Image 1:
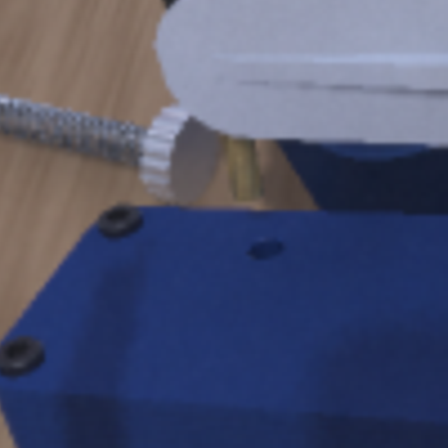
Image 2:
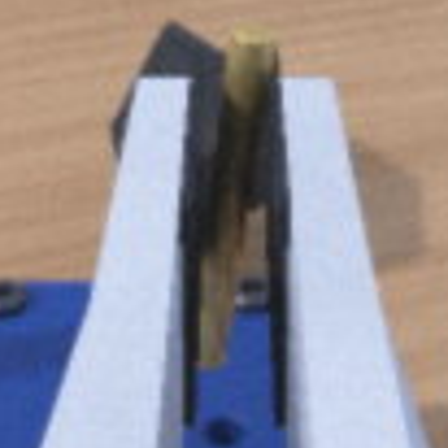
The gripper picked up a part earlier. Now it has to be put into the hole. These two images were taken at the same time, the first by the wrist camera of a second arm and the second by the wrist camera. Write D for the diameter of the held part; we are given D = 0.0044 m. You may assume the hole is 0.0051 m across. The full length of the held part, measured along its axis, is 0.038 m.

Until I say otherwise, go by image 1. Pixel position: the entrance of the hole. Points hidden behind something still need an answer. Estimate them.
(265, 248)
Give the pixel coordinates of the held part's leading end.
(248, 195)
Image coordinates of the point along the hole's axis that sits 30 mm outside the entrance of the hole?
(217, 66)
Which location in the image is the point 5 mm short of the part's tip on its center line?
(242, 163)
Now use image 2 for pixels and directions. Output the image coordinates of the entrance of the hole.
(225, 430)
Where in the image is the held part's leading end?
(205, 358)
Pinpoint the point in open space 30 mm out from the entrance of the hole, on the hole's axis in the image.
(224, 197)
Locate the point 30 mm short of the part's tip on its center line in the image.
(243, 110)
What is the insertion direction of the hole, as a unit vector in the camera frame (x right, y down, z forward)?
[0.00, 0.87, 0.49]
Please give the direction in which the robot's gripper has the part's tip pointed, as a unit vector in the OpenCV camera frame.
[-0.13, 0.86, 0.49]
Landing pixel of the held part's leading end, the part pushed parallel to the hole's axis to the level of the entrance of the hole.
(206, 434)
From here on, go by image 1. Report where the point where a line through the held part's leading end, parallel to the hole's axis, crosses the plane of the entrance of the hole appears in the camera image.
(264, 257)
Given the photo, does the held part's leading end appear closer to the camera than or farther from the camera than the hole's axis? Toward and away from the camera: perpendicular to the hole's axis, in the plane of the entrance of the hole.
Closer
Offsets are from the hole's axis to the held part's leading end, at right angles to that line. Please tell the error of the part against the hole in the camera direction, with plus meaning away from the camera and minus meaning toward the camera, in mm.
-2 mm
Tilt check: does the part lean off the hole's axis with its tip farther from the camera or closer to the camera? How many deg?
Closer, 6°
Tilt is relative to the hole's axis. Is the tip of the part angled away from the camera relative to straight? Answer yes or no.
no
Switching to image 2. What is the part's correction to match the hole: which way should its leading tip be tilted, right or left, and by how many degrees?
Right, 8 degrees
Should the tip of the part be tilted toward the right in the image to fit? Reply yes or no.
yes
